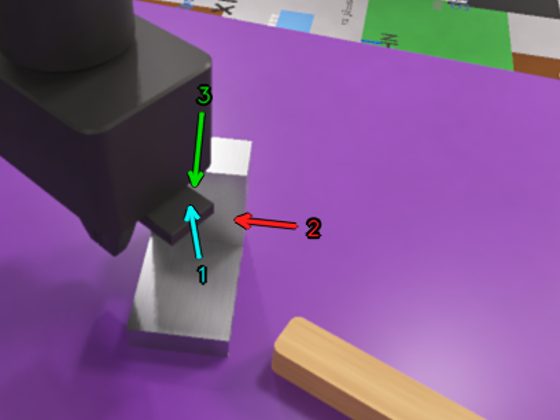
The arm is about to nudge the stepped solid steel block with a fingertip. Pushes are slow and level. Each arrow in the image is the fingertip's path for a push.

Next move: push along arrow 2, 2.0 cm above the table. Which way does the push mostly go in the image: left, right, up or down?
left

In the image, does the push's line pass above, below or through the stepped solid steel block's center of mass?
Above it

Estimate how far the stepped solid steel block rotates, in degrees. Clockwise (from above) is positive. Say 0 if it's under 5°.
-25
